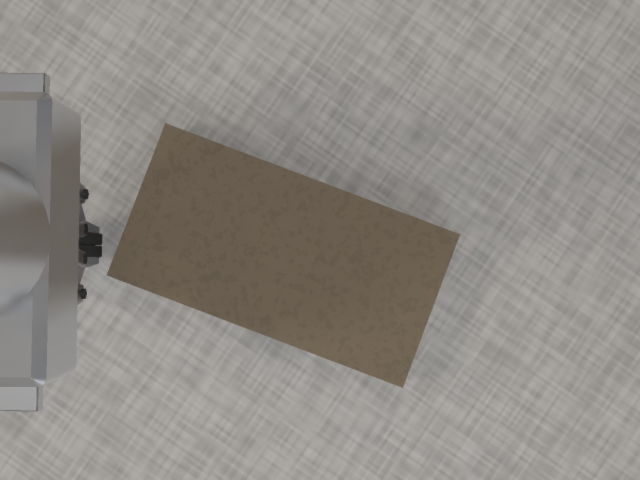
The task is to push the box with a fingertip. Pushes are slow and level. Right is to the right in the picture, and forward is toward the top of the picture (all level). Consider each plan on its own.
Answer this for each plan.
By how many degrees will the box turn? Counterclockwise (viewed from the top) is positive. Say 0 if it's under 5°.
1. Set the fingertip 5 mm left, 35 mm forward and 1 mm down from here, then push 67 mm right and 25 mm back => 0
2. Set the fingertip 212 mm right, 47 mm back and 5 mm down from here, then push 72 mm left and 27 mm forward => 0
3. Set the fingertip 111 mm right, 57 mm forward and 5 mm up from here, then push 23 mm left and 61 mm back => 23
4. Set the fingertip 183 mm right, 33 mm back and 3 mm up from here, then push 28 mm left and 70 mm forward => 32
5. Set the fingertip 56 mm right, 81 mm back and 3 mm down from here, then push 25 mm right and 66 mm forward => -14
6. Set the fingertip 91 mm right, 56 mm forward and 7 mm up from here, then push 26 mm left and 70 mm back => 42
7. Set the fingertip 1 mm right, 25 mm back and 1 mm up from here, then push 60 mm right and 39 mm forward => -22
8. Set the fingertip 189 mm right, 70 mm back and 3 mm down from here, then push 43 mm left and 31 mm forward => 0
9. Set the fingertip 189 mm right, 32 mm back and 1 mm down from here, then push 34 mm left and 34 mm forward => 16
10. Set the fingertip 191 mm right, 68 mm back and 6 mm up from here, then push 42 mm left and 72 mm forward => 21
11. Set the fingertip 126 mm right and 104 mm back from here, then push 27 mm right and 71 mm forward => 25
